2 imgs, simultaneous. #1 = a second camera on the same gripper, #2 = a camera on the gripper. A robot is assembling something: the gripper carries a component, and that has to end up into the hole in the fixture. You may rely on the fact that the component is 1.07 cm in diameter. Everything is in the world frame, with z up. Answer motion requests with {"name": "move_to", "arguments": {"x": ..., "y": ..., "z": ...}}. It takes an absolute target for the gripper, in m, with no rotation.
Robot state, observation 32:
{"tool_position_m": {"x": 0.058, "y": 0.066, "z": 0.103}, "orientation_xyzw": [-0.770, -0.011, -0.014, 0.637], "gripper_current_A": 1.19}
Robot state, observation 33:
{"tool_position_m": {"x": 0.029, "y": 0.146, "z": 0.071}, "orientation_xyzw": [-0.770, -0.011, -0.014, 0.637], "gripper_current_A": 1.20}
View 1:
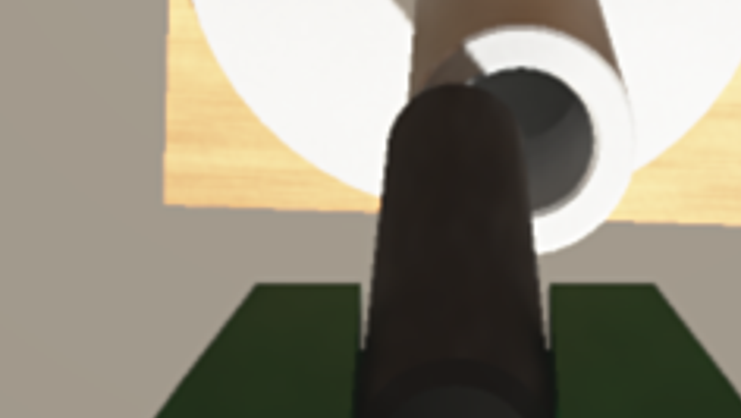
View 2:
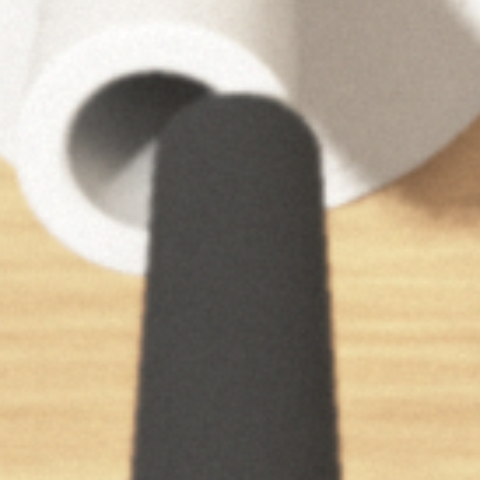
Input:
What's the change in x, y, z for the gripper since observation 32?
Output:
{"x": -0.029, "y": 0.080, "z": -0.032}
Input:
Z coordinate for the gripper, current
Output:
0.071 m
